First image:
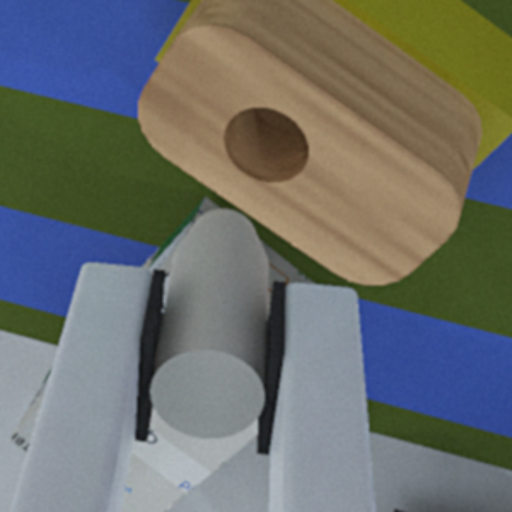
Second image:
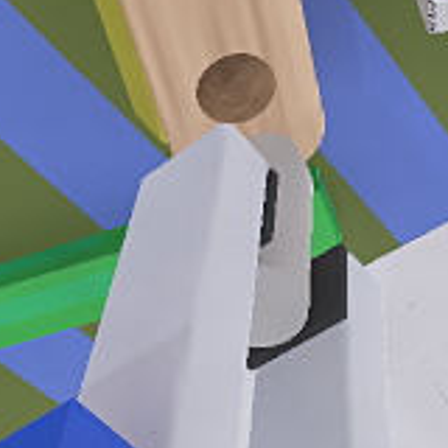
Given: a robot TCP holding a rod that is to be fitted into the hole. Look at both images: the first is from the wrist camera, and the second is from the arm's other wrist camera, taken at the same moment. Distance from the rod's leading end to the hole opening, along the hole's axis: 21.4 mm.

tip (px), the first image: [223, 237]
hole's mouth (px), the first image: [265, 146]
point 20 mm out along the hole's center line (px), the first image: [225, 224]
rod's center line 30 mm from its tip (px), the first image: [210, 368]
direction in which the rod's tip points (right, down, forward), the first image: [0.09, -0.59, 0.80]
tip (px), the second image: [270, 158]
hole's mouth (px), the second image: [236, 89]
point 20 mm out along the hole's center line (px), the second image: [263, 158]
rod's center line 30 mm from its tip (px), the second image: [257, 281]
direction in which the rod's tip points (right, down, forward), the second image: [0.09, -0.59, 0.80]
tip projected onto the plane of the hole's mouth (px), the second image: [240, 84]
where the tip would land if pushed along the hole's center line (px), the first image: [266, 152]
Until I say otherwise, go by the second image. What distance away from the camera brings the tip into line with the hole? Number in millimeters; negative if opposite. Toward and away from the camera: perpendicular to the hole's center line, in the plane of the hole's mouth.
+0.6
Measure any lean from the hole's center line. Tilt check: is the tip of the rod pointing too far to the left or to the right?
right
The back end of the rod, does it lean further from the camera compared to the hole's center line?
no
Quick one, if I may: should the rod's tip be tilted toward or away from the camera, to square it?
Toward
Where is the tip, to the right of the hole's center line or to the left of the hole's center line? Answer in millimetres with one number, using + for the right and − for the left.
+1.0
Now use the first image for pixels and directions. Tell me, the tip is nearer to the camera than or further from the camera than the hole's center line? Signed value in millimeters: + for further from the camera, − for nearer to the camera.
+1.0
